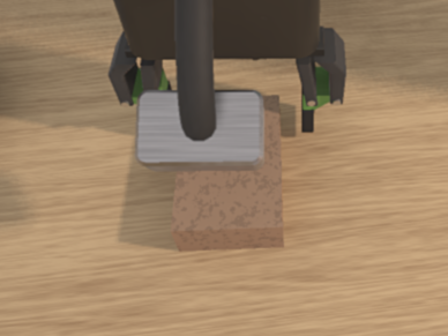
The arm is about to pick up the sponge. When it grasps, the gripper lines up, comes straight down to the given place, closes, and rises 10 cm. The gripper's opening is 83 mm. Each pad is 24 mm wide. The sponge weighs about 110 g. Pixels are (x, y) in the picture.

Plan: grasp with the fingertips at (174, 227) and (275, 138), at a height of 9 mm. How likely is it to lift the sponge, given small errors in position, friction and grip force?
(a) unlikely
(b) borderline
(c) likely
a
